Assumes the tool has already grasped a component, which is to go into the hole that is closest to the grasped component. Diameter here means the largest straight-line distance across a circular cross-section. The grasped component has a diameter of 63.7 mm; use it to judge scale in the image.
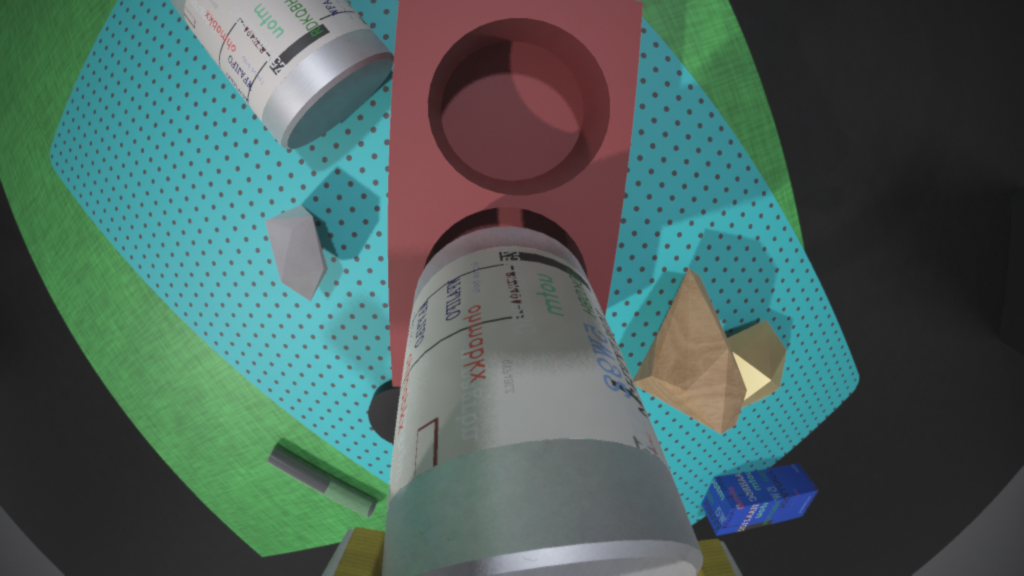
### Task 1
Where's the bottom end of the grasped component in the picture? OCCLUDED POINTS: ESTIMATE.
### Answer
(502, 304)

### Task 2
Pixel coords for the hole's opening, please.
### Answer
(505, 290)

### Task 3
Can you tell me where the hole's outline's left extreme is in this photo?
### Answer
(422, 298)

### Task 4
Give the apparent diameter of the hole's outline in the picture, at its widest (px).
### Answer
166 px

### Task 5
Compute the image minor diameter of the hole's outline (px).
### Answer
154 px

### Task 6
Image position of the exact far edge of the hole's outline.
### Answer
(512, 362)

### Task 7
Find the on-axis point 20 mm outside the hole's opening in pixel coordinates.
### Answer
(507, 311)

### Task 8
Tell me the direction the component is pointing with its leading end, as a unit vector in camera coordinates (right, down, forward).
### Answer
[-0.09, -0.53, 0.84]

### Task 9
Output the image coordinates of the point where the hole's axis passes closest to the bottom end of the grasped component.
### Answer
(506, 303)

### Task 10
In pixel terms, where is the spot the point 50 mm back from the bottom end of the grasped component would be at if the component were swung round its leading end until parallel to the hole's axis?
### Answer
(509, 379)

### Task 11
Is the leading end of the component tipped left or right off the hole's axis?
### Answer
left

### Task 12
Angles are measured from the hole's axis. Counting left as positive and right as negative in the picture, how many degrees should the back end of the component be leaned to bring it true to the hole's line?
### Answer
2°

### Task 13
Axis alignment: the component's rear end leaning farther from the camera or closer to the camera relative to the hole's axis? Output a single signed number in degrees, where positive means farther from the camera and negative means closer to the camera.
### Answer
11

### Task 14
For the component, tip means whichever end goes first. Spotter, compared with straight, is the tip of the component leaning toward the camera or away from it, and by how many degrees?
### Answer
Toward the camera, 11°
